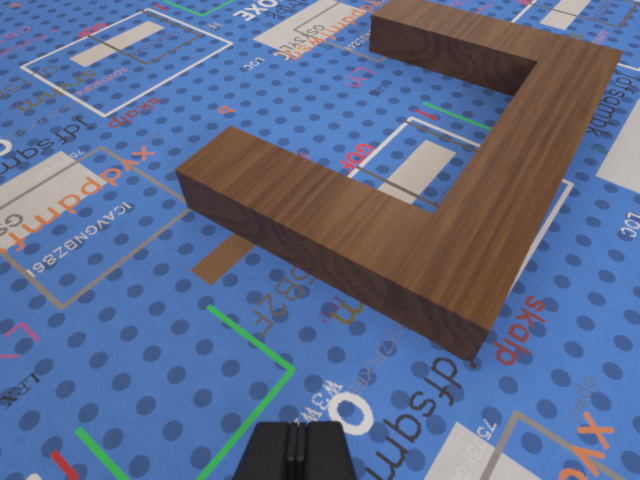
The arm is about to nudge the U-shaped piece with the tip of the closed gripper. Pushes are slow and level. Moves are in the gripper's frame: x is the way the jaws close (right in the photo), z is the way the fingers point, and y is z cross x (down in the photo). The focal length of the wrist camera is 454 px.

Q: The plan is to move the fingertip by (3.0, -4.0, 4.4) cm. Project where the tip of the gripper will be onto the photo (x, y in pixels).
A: (397, 250)

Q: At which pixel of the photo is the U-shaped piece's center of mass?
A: (454, 133)

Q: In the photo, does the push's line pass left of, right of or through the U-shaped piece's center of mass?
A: Through it

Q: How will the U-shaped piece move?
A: It slides along with almost no turn.
